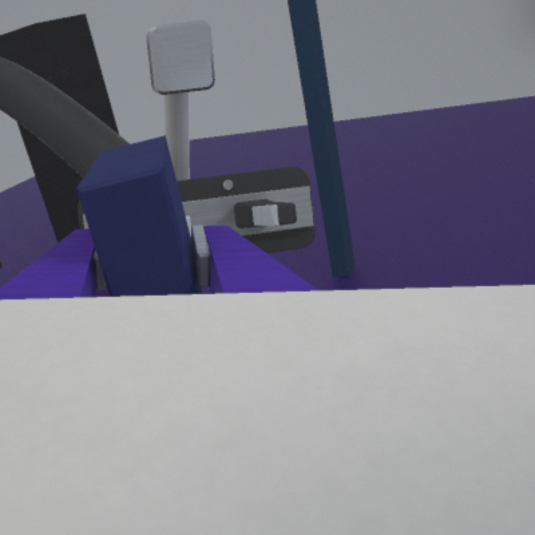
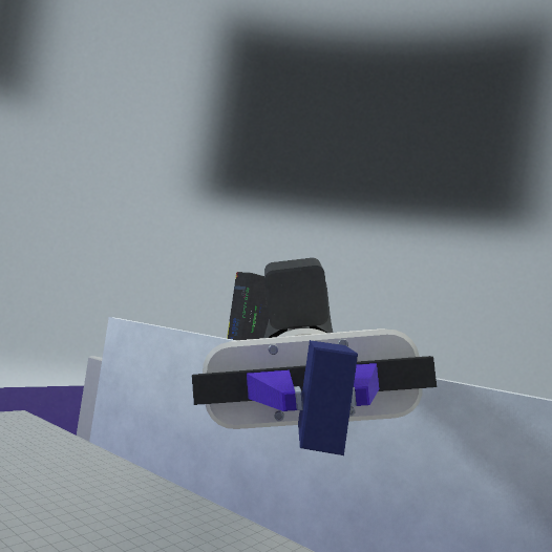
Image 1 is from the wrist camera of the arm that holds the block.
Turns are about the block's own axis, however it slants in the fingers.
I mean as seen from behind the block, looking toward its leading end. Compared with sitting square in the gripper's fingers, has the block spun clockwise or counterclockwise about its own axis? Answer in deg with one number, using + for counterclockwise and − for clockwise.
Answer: +13
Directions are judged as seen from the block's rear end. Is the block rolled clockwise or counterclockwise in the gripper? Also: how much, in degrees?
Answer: 13° counterclockwise
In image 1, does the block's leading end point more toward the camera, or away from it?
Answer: away
